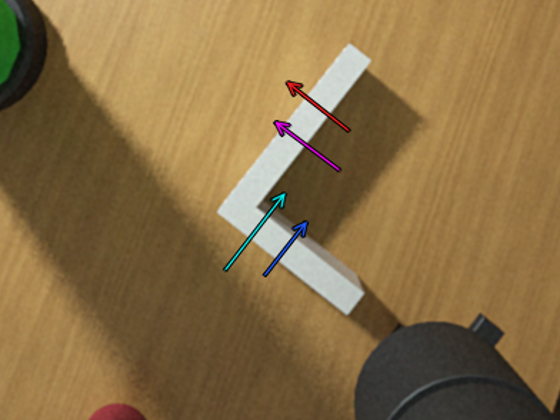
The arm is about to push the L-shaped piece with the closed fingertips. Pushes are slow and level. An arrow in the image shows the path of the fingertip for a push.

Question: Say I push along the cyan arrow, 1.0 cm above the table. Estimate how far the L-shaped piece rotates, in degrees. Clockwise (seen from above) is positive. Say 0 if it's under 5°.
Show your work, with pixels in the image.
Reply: The push goes from (225, 269) to (284, 194).
In the image, it goes mostly up.
The center of mass is at (296, 180).
The push's line passes through the center of mass.
Pushing up, through the center of mass, slides it with almost no turn.
Answer: 0
